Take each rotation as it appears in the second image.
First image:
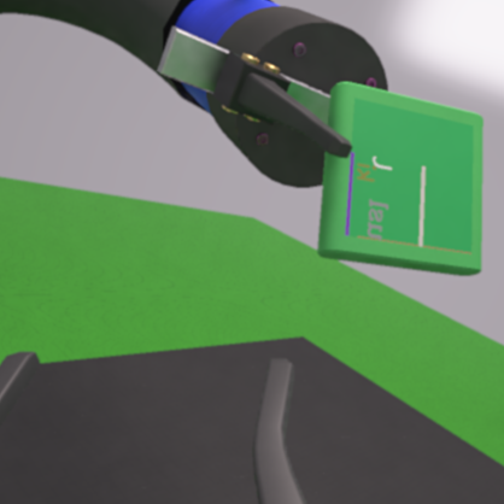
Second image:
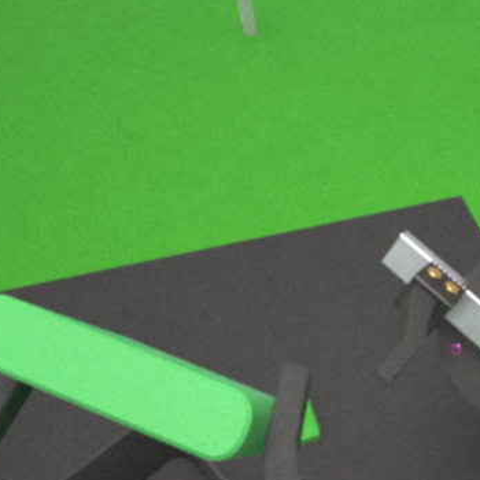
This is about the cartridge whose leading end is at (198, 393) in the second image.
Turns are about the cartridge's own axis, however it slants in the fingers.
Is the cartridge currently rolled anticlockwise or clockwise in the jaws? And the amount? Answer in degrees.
Clockwise, 19.3°
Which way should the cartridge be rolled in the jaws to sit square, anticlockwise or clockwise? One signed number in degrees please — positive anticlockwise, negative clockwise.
19.3
